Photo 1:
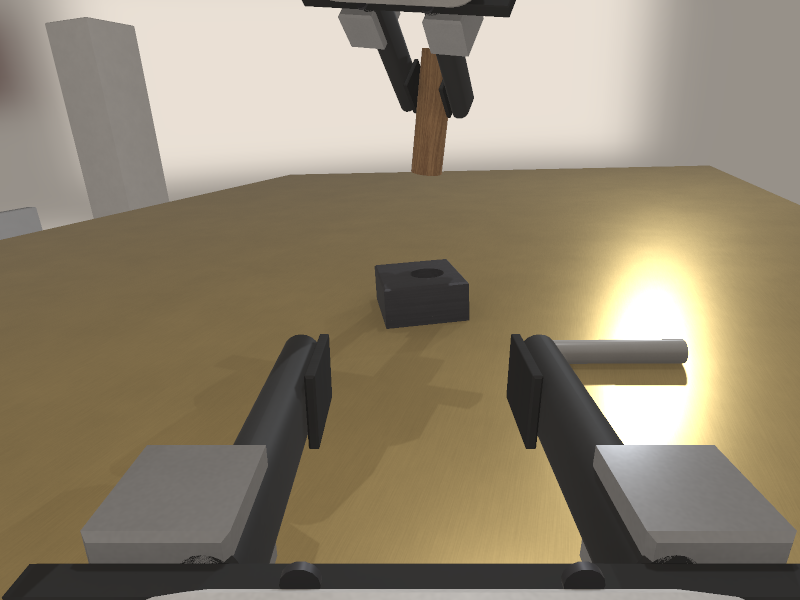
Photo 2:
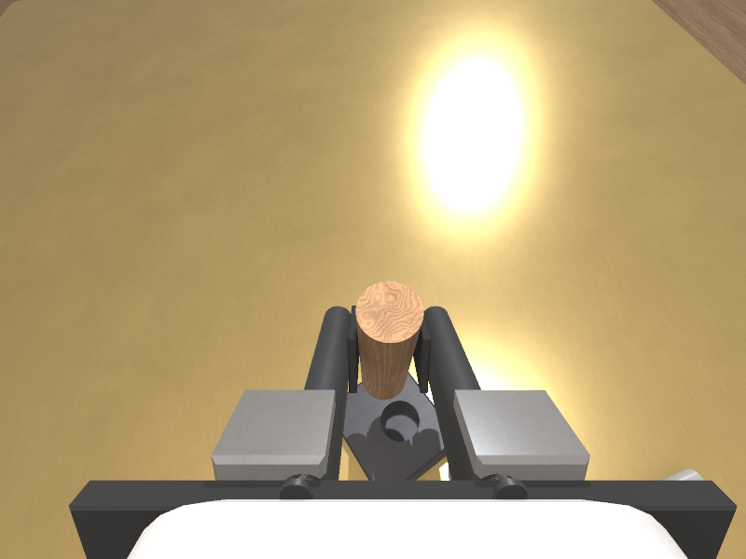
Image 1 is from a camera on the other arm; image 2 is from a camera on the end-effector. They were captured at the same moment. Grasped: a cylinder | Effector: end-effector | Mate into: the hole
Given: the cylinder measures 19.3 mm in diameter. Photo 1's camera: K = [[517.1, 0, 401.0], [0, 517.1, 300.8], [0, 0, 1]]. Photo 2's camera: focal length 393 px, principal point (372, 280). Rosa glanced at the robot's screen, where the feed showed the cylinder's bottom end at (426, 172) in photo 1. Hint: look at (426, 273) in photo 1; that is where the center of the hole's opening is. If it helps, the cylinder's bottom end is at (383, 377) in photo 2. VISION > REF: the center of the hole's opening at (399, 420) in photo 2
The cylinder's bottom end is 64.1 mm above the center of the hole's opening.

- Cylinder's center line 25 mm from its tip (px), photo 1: (430, 131)
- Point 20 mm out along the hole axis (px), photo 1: (425, 243)
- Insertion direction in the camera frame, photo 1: [0.05, 0.94, 0.33]
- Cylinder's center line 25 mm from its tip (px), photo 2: (385, 359)
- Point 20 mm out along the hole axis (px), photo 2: (395, 412)
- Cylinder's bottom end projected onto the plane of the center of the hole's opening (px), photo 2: (399, 411)
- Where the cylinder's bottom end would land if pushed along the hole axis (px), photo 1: (429, 271)

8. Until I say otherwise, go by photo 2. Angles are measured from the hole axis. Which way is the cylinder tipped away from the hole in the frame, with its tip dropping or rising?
rising

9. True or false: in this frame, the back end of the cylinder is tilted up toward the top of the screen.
False

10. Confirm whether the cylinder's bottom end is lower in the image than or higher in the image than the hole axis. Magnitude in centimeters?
0.52 cm higher

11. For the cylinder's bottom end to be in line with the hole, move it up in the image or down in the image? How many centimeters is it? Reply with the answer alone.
0.52 cm down

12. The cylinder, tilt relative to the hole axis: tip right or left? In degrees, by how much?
9 degrees left

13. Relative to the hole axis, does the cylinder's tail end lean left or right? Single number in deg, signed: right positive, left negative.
9

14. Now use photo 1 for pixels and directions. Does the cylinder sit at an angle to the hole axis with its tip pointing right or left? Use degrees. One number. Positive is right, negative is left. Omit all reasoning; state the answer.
-8

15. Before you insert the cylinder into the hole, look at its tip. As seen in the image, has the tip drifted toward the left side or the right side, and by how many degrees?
The left side, 8 degrees
